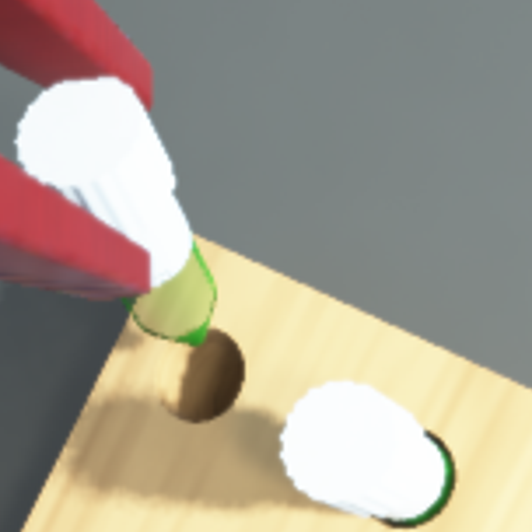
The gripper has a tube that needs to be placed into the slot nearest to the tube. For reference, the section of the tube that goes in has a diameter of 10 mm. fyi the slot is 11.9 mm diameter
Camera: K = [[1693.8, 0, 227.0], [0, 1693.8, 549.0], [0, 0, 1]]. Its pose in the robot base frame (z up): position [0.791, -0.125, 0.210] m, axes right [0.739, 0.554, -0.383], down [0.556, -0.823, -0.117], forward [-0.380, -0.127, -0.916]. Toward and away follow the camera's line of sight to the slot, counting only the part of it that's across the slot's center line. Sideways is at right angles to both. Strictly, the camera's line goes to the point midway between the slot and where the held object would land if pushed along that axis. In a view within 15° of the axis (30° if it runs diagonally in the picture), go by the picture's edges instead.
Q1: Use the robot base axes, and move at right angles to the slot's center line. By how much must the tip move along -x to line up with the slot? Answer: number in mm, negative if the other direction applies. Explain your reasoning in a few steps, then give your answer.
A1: Move toward the bottom of the picture ≈ 3.6 mm, along [0.09, -1.00, 0.00]
Move to the far side ≈ 0.8 mm, along [-1.00, -0.09, 0.00]
x: 3.6 × 0.09 + 0.8 × -1.0 = -0.5 mm
=> +0.5
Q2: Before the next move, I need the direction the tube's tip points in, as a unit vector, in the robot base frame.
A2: [0.04, -0.27, -0.96]
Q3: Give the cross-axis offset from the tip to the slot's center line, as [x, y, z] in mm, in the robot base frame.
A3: [-0.4, -3.6, 0.0]
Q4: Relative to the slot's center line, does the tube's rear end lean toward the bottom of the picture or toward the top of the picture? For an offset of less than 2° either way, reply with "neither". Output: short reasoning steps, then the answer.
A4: Tip at (195, 336)
30 mm back along its center line: (115, 195)
If it were straight, that would be at (74, 267)
The difference has a component of 83.2 px toward the top of the picture
At about 10.1 px/mm, that's 83.2 / 10.1 = 8.2 mm
Its rear end leans asin(8.2 / 30) = 16° that way, so its tip points toward the bottom of the picture
=> up
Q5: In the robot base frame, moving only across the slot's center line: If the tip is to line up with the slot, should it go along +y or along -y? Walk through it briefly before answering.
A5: Move toward the bottom of the picture ≈ 3.6 mm, along [0.09, -1.00, 0.00]
Move to the far side ≈ 0.8 mm, along [-1.00, -0.09, 0.00]
y: 3.6 × -1.0 + 0.8 × -0.09 = -3.7 mm
=> -y
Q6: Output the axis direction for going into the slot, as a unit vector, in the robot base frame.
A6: [0.00, 0.00, -1.00]
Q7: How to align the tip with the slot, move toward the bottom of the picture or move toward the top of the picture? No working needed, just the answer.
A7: down
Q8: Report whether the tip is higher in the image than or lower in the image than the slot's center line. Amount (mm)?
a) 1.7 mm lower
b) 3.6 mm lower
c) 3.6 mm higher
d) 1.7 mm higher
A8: c
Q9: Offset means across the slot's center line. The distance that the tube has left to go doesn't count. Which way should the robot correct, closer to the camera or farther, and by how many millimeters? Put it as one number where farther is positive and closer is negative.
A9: +0.8 mm
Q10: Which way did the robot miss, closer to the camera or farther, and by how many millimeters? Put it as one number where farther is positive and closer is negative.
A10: -0.8 mm
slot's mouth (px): (199, 374)
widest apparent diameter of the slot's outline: 99 px
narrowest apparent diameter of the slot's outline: 87 px
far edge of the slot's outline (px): (161, 353)
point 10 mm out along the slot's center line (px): (164, 356)
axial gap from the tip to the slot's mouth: 7.1 mm
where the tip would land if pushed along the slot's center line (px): (218, 350)
